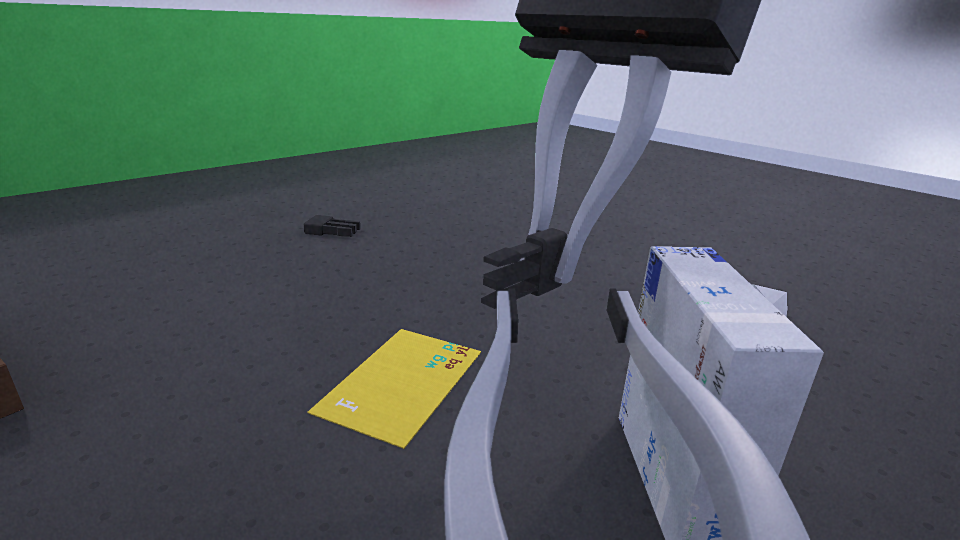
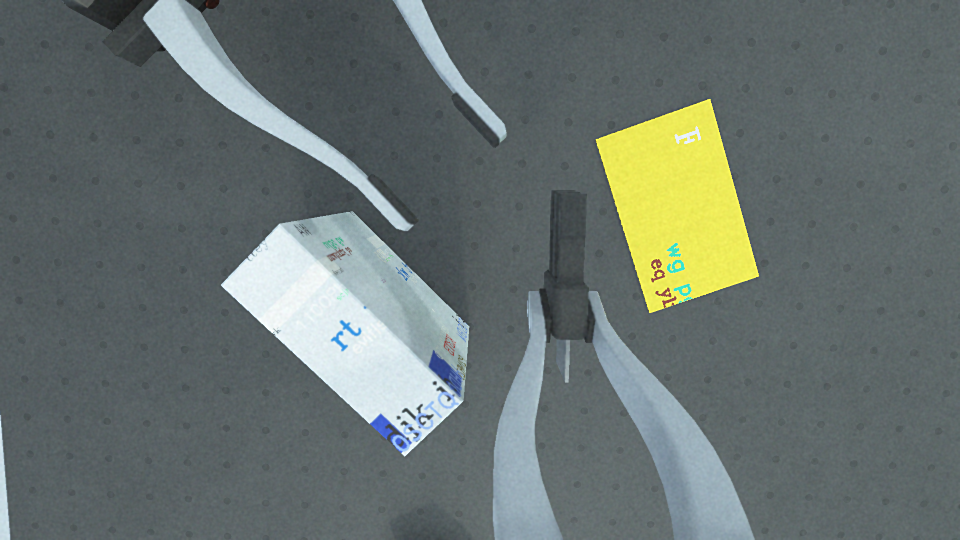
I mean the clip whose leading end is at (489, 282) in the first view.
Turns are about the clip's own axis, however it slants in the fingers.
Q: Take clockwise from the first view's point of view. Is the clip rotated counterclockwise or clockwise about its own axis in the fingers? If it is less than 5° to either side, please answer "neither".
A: neither

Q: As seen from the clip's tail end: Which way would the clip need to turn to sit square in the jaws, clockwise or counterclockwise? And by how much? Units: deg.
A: 1° counterclockwise
